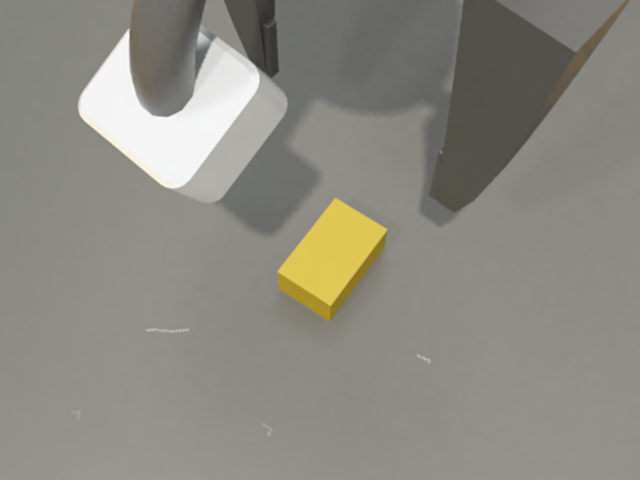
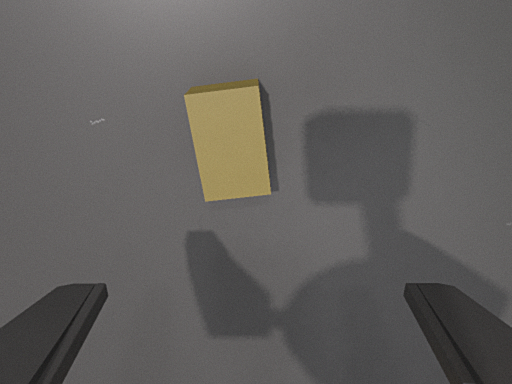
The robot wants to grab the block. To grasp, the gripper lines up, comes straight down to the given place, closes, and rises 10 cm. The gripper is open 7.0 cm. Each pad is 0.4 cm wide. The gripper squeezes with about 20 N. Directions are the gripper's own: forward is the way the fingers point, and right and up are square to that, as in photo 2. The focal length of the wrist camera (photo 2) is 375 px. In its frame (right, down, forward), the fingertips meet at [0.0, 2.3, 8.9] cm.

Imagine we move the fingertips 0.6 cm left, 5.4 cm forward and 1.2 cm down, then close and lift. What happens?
The fingers miss it, and close on air.

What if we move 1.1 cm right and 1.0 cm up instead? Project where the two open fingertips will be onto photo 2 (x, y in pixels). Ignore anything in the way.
[150, 253] and [460, 252]

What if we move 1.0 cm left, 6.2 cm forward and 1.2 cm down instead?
[144, 210] and [319, 209]

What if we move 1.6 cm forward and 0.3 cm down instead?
[130, 259] and [381, 259]
